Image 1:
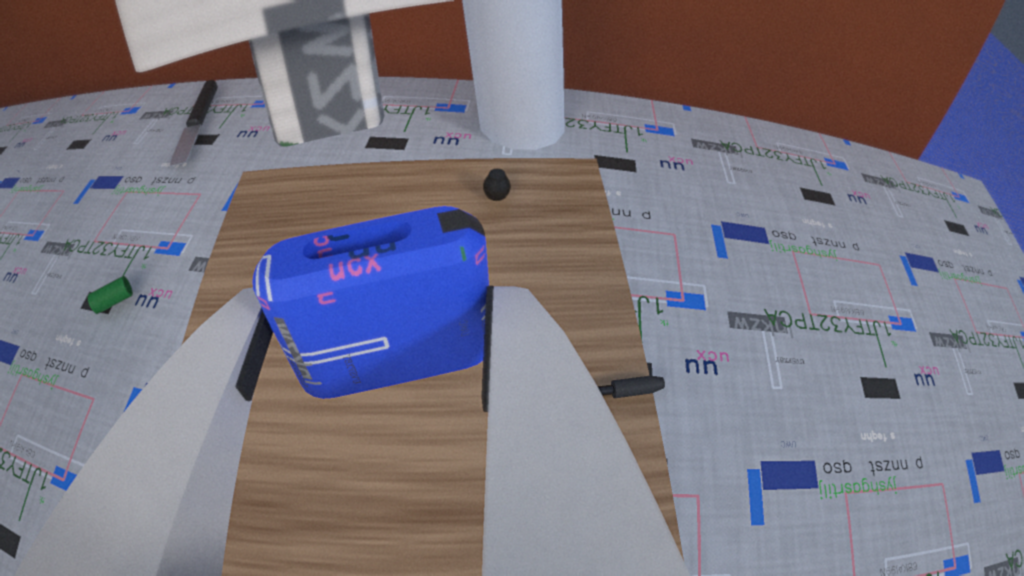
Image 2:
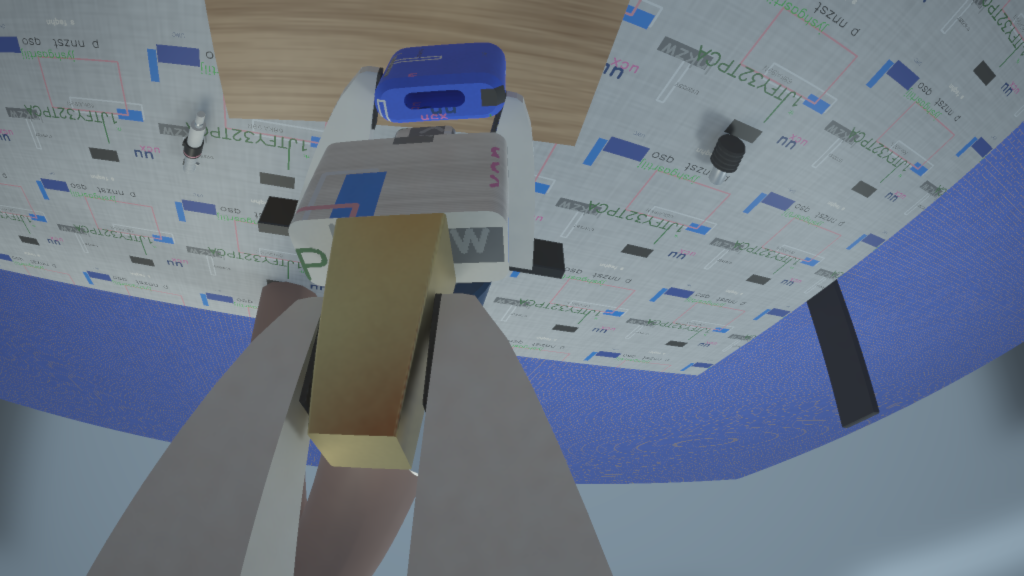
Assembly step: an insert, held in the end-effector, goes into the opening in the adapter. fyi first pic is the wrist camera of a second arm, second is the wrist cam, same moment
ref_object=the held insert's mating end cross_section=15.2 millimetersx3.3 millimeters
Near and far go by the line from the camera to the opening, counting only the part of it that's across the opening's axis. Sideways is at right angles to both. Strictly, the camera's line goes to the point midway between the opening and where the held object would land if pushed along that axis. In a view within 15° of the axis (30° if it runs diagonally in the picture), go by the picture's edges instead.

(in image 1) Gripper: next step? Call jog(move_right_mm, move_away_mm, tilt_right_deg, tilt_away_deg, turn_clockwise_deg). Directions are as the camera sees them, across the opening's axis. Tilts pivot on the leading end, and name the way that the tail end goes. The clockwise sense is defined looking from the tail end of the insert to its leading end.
jog(0.0, 0.0, 0, 0, 0)
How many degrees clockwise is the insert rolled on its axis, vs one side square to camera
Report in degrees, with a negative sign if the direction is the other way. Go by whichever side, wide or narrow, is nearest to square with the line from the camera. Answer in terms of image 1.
6
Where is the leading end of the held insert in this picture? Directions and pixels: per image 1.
(329, 131)
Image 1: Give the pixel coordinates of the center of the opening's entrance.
(356, 239)
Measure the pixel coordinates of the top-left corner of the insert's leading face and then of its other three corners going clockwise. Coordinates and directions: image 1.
(280, 138), (380, 116), (382, 125), (278, 148)
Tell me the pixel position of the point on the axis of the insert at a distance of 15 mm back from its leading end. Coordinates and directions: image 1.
(308, 25)
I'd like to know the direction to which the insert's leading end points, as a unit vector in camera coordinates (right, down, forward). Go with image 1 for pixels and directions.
[0.02, 0.73, 0.69]
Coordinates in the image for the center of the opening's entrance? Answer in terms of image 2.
(434, 99)
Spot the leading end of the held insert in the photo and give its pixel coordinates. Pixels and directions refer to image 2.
(425, 132)
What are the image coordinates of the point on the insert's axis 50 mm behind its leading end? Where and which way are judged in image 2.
(392, 275)
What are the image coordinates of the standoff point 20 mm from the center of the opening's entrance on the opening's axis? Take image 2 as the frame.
(425, 135)
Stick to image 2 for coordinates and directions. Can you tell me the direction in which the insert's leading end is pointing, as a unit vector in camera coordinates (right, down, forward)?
[-0.01, -0.74, 0.68]
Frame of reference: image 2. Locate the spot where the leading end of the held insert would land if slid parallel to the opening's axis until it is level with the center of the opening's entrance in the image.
(434, 99)
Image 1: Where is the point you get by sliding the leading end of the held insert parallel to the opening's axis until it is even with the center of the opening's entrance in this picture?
(356, 239)
